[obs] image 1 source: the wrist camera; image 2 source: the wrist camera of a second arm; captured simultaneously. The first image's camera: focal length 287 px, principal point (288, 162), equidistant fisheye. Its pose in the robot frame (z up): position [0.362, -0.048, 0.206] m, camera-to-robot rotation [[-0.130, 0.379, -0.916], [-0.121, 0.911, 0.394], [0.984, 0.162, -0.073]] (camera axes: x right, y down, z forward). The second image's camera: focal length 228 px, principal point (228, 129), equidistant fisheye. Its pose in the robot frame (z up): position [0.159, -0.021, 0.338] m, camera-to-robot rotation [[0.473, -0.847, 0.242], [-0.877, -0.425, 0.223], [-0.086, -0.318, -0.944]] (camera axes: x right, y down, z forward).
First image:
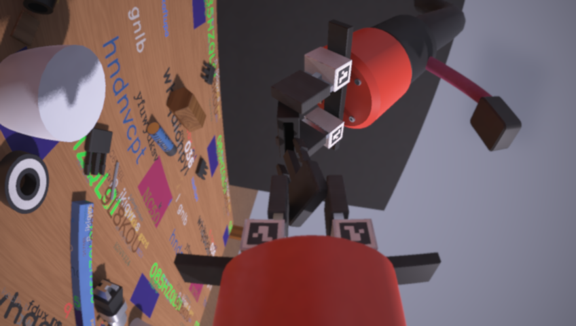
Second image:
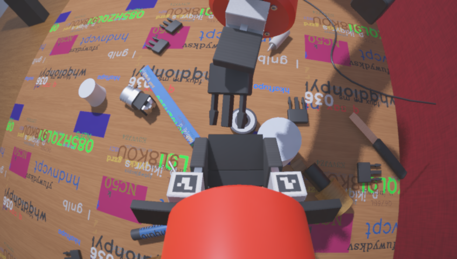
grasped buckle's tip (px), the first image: (288, 153)
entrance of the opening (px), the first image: (288, 139)
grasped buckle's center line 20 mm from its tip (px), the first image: (297, 176)
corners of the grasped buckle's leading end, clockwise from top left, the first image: (294, 137), (302, 139), (283, 168), (275, 166)
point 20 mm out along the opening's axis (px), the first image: (288, 164)
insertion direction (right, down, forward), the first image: [0.03, -0.77, 0.63]
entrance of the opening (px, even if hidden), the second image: (235, 135)
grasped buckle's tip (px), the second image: (226, 126)
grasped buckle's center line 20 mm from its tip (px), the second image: (228, 97)
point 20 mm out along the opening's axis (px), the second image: (235, 106)
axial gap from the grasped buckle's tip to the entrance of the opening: 6 mm
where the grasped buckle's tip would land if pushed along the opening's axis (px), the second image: (226, 135)
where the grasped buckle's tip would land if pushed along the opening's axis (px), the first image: (288, 146)
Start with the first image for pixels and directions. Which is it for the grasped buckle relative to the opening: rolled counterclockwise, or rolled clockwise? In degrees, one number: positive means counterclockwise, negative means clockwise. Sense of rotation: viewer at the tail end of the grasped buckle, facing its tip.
-31.1
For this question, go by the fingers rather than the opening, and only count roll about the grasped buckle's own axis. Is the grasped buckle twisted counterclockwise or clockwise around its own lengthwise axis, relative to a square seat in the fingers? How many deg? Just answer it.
30.5 degrees clockwise
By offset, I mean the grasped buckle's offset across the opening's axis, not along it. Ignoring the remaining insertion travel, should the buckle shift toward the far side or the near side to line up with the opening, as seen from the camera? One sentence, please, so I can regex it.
It should shift toward the near side.
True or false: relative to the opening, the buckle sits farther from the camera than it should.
True
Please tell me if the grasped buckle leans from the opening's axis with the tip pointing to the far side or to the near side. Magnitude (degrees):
5.2 degrees to the far side
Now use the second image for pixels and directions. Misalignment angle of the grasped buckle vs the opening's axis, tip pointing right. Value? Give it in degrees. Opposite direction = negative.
-4.3
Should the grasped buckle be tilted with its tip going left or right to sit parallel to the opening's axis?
right
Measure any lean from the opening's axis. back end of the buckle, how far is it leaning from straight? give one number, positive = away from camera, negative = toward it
-15.3°
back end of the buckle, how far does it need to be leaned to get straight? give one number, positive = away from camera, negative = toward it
+15.3°
